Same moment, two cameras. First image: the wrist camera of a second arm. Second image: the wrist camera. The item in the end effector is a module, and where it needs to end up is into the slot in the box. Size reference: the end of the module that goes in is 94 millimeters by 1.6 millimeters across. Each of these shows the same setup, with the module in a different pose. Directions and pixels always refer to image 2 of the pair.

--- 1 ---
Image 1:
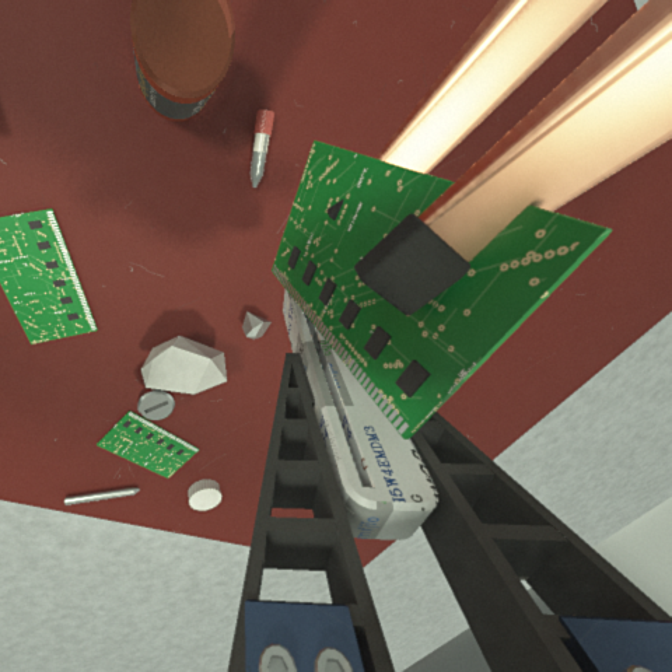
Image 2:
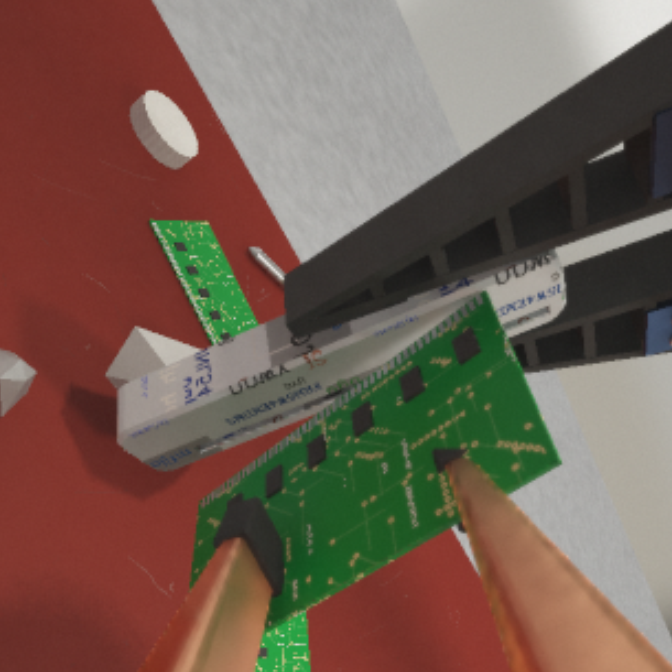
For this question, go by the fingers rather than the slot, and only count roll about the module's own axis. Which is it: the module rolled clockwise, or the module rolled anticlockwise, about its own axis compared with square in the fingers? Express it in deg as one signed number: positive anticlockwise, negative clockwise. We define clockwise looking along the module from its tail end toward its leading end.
20

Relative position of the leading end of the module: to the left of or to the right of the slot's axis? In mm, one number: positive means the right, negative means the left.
-10

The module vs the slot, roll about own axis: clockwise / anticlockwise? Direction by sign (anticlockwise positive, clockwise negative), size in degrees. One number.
16

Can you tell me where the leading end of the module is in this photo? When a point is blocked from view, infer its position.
(326, 409)

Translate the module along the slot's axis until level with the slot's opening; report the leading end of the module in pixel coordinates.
(324, 398)

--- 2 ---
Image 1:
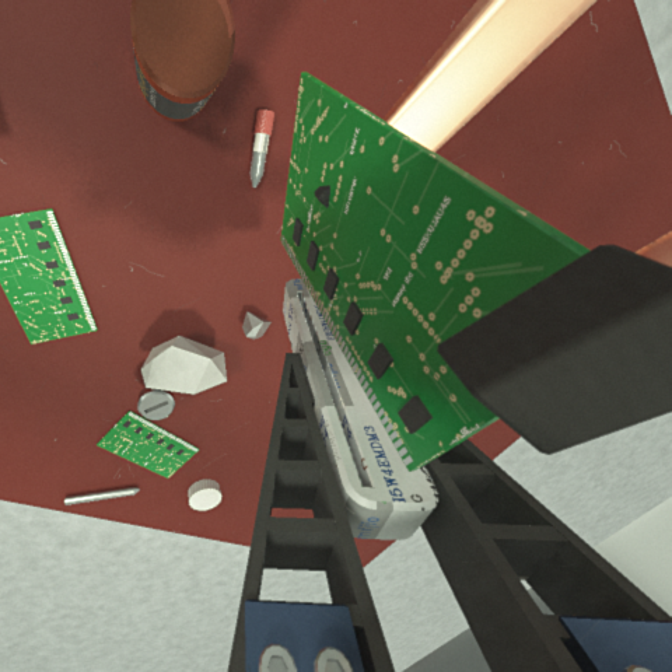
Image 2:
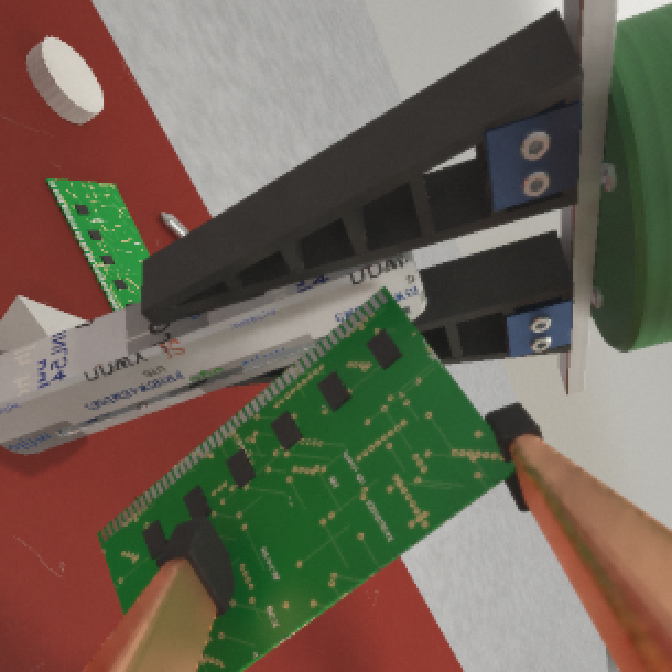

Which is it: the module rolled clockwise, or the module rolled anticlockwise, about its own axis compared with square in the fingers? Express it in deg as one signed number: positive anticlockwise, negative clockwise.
13

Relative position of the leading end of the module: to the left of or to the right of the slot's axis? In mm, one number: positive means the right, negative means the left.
0

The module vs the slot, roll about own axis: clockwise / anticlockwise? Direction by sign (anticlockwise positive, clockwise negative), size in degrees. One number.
13

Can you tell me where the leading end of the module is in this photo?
(232, 418)

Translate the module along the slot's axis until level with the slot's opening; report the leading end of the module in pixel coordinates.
(226, 375)

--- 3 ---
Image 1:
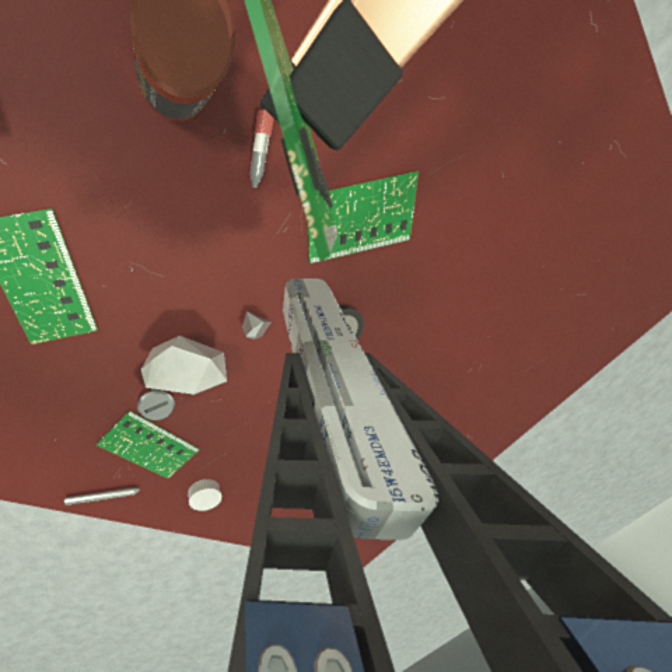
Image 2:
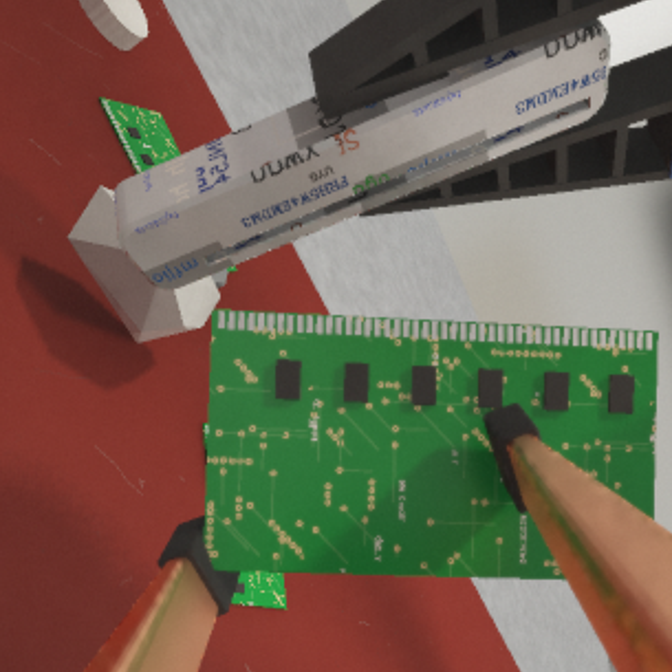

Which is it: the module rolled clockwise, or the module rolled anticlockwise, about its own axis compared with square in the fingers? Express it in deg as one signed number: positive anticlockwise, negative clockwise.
-11

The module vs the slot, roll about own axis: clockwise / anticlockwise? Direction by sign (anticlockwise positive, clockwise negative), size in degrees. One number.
-15

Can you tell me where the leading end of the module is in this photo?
(439, 321)

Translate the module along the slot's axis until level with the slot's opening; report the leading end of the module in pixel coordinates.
(391, 196)

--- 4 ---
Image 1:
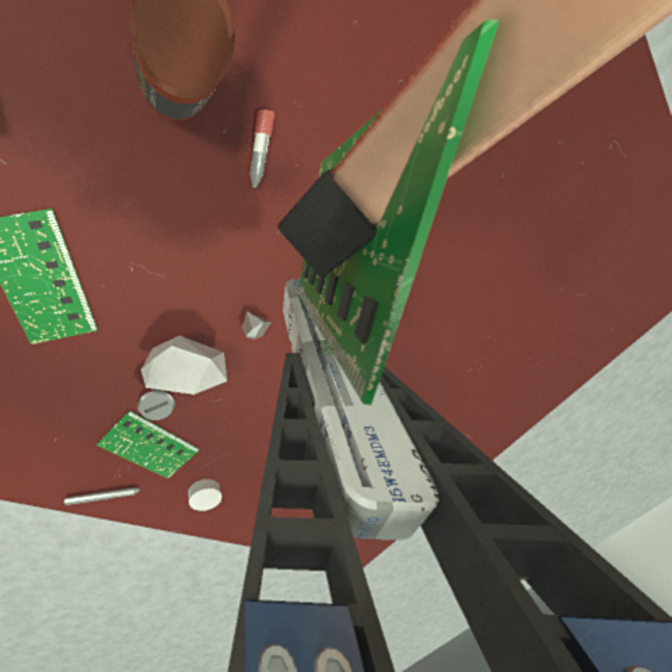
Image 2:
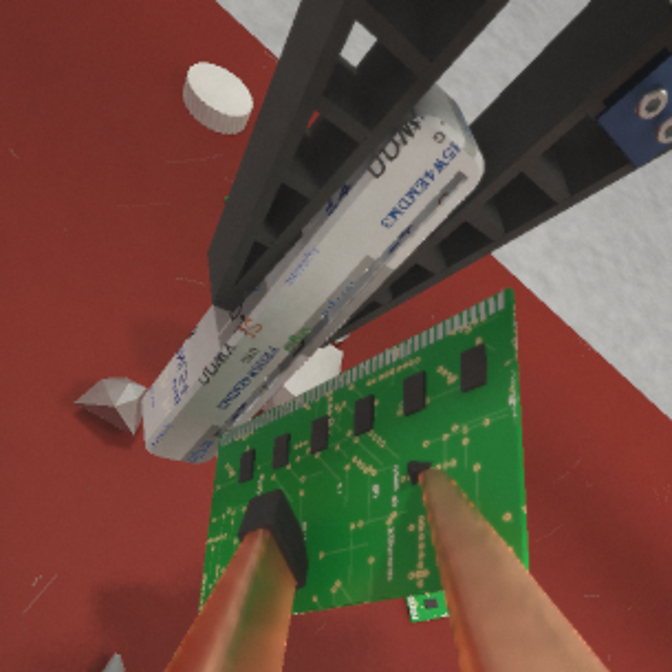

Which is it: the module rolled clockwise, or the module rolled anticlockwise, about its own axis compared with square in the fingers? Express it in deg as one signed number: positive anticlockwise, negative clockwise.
29

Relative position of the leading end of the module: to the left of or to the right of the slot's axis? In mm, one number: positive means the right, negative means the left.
2

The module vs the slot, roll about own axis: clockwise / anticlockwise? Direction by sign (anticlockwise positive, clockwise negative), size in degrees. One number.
-4

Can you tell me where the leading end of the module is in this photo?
(336, 377)

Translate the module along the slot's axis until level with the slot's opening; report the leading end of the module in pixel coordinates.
(326, 336)

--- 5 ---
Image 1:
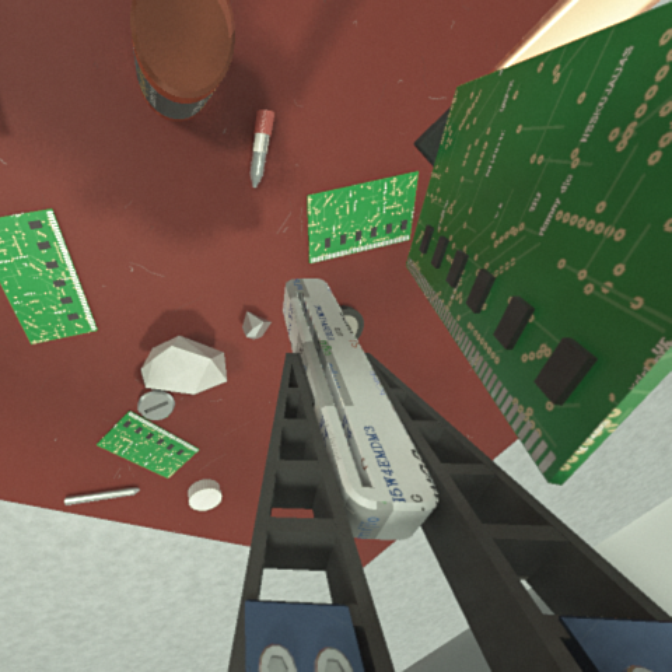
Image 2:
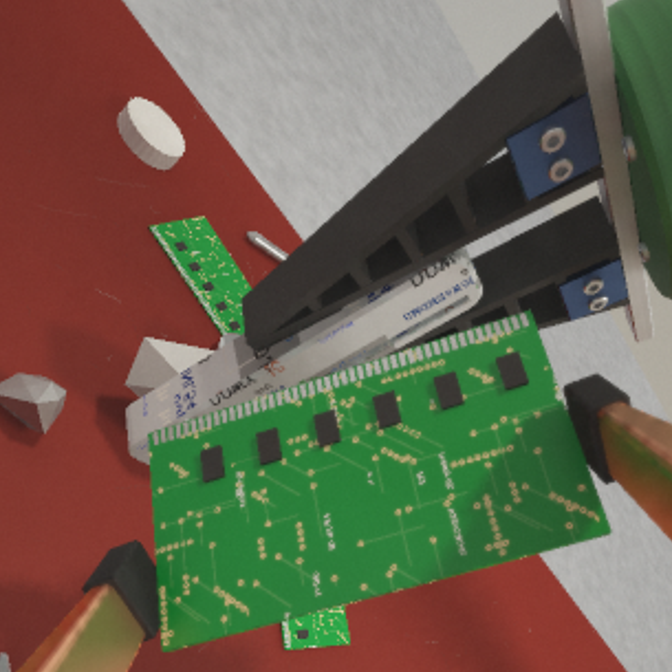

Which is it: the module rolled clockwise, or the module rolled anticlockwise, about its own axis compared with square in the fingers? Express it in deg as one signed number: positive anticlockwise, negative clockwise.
0

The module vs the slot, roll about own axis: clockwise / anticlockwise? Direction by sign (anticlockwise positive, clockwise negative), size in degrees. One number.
-13

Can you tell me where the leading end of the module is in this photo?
(331, 375)

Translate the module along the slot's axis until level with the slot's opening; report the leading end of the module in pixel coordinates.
(312, 306)
